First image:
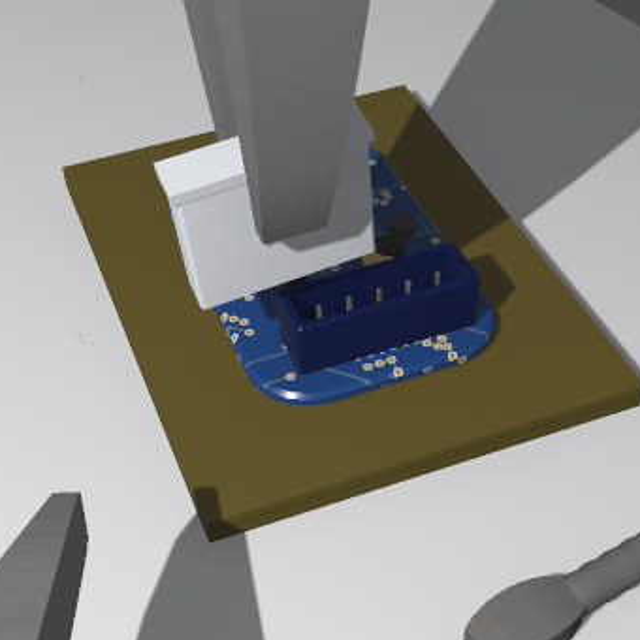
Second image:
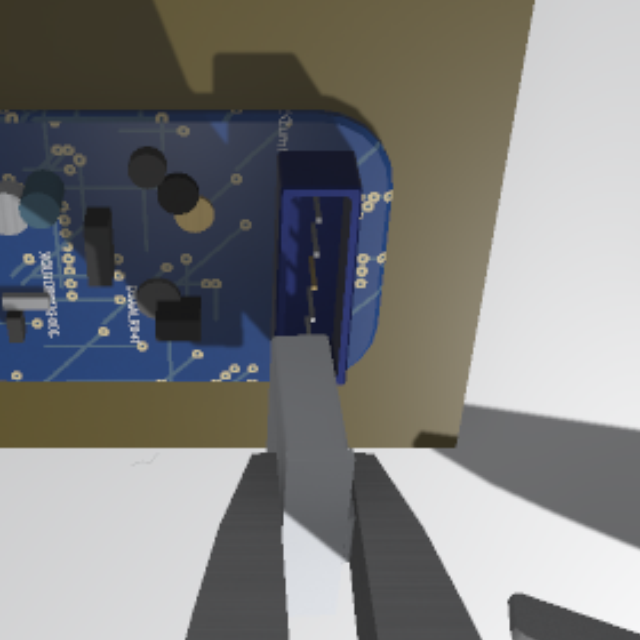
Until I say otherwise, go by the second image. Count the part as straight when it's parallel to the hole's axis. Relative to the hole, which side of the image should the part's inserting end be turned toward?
Right

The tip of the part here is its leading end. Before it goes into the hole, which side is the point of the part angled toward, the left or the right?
It's angled toward the left.

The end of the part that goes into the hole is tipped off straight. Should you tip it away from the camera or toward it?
away

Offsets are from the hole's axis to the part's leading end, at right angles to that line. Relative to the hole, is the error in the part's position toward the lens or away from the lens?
Away from the lens

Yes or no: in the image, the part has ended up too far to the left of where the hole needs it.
Yes

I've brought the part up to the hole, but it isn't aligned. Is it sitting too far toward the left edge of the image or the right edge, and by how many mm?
The left edge, 5.0 mm
